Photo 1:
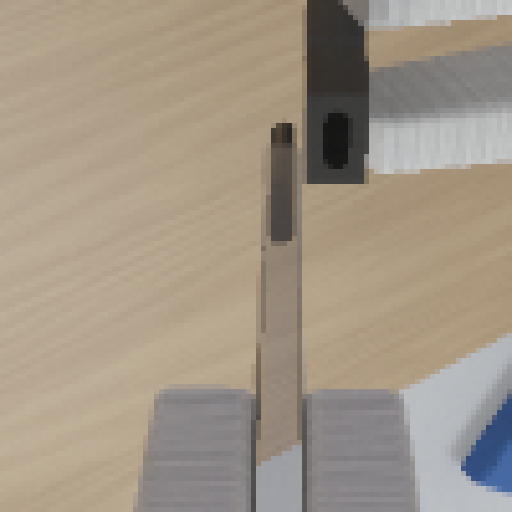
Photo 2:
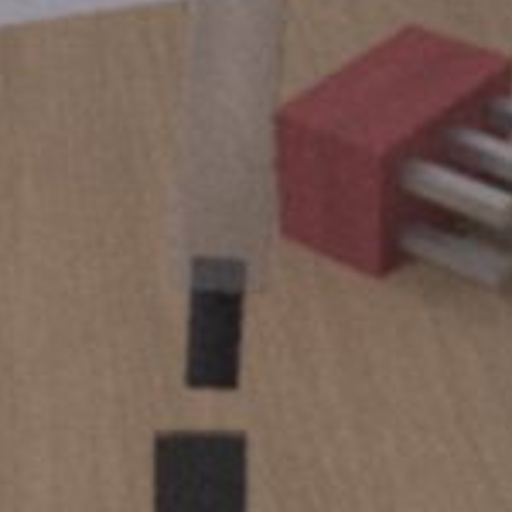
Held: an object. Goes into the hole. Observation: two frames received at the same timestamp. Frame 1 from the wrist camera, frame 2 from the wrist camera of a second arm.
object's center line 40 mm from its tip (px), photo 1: (279,402)
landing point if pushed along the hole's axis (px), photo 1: (283,128)
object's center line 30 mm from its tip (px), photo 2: (232,58)
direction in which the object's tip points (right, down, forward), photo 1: [-0.01, -0.46, 0.89]
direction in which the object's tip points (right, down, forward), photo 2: [-0.06, 0.98, 0.19]
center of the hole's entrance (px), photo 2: (200,433)
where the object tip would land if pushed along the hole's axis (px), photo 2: (211,427)
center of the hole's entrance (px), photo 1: (336,140)
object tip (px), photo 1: (283,148)
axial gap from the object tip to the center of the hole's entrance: 4 mm
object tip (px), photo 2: (211,388)
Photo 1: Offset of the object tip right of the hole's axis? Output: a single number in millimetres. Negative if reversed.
-4
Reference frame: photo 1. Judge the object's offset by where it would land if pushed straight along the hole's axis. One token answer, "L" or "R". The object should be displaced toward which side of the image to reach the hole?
R
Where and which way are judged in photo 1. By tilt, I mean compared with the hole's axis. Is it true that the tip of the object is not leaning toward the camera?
Yes
